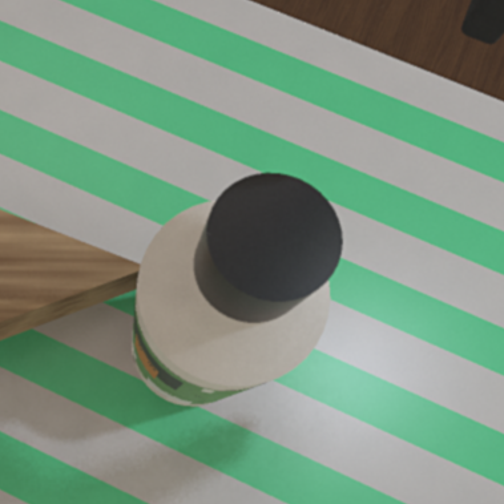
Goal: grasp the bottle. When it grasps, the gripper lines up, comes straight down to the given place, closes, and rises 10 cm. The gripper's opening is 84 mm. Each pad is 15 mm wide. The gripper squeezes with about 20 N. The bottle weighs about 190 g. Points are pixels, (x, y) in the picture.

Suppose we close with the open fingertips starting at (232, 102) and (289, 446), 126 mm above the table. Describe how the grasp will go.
It's held firmly, and lifts cleanly.
